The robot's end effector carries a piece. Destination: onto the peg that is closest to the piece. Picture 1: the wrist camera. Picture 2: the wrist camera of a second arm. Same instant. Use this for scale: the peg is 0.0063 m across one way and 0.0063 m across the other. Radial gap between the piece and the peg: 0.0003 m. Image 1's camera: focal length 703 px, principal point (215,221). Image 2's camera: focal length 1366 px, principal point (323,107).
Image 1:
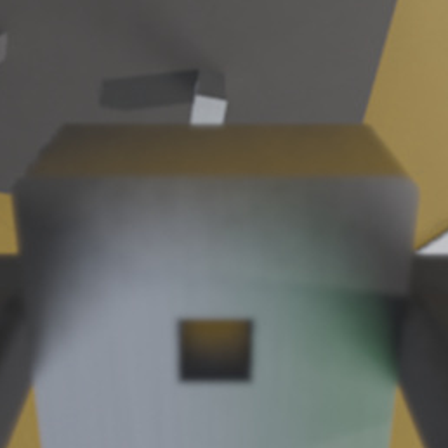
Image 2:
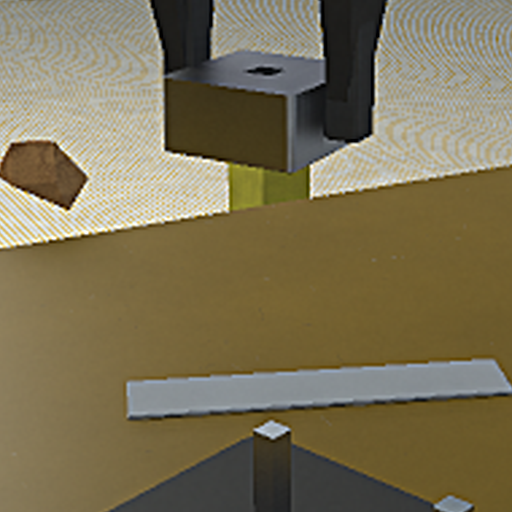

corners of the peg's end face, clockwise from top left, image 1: (195,95), (226,101), (220,130), (190,125)
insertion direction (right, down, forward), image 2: [-0.01, 0.97, 0.25]
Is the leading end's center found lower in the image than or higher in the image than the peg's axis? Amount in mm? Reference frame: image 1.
higher, 0.1 mm
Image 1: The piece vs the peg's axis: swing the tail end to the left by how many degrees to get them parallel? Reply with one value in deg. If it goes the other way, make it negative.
0
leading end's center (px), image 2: (265,144)
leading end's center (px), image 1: (215,267)
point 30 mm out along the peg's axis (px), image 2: (272,311)
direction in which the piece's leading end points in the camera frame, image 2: [-0.01, 0.97, 0.25]
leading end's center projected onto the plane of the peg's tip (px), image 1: (215,112)
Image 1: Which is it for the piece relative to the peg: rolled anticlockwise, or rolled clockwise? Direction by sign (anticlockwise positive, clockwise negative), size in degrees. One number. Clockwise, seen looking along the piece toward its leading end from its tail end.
11
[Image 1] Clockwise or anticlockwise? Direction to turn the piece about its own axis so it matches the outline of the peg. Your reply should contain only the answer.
clockwise
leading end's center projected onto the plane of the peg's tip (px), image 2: (266,428)
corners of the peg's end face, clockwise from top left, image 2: (253,430), (271,420), (291,429), (273,438)
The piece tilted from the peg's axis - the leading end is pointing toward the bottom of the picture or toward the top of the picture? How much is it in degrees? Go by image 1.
0°
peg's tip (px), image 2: (272,429)
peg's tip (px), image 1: (208,113)
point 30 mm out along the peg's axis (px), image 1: (206,158)
